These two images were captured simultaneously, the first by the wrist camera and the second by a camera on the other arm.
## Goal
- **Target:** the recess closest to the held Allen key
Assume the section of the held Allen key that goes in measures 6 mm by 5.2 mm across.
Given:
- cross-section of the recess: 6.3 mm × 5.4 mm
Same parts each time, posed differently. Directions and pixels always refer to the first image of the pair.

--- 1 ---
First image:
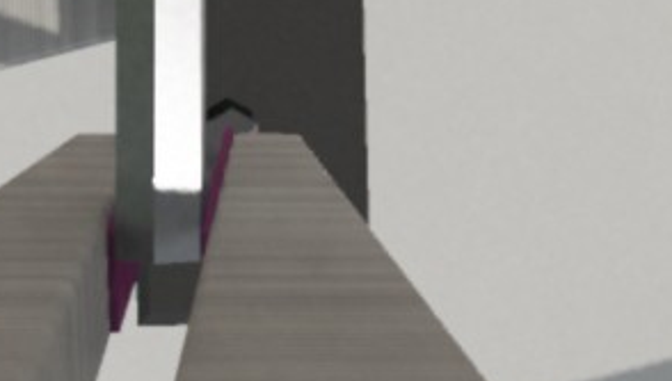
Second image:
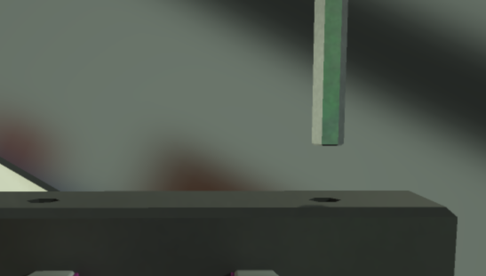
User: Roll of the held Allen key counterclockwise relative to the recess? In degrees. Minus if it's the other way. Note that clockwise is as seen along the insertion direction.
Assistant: -2

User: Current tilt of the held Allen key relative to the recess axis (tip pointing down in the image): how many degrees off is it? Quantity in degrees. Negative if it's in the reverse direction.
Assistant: 0

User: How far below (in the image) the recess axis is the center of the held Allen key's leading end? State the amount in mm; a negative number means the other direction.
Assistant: 0.5

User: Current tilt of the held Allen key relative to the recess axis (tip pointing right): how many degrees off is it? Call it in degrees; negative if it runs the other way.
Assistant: 0

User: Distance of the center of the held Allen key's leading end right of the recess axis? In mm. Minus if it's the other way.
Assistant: 1.2

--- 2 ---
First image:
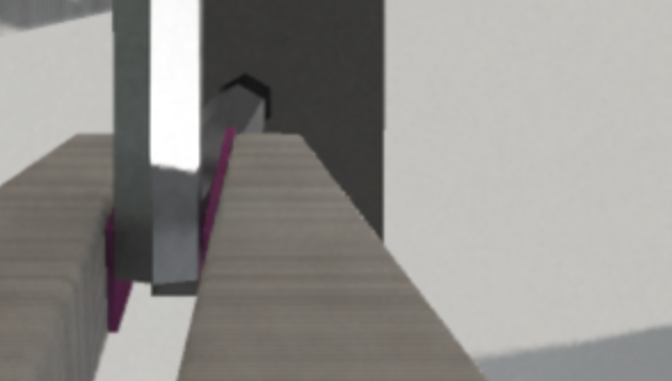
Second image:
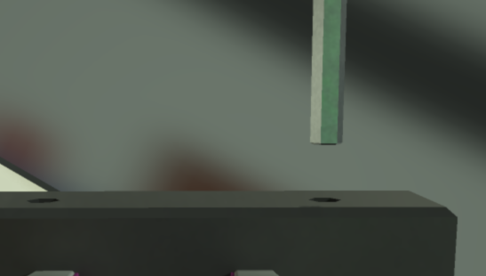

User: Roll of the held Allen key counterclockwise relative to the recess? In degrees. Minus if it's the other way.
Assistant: 0

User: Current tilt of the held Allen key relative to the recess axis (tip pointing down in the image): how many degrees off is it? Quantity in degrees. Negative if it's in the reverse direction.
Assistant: 0

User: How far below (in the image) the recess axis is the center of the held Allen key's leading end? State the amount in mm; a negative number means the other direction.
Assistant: 0.0

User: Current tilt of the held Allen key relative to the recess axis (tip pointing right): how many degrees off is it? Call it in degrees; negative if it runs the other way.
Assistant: 0

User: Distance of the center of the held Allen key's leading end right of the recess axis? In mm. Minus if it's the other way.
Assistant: 0.0
